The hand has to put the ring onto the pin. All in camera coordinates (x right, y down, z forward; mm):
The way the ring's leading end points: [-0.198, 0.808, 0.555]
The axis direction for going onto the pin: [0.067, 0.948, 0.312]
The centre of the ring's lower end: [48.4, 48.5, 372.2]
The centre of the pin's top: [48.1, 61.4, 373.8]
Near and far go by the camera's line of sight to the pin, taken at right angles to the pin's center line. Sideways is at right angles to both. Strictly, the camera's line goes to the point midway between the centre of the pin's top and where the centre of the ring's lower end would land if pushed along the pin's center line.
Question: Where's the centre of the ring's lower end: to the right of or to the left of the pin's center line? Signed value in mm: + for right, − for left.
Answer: 0.9

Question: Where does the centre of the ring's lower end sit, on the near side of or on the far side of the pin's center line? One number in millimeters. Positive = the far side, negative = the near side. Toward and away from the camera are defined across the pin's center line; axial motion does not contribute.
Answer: 2.6

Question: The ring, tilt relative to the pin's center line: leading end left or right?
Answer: left

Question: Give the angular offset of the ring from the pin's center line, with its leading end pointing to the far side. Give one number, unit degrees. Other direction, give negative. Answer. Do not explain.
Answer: 14.8
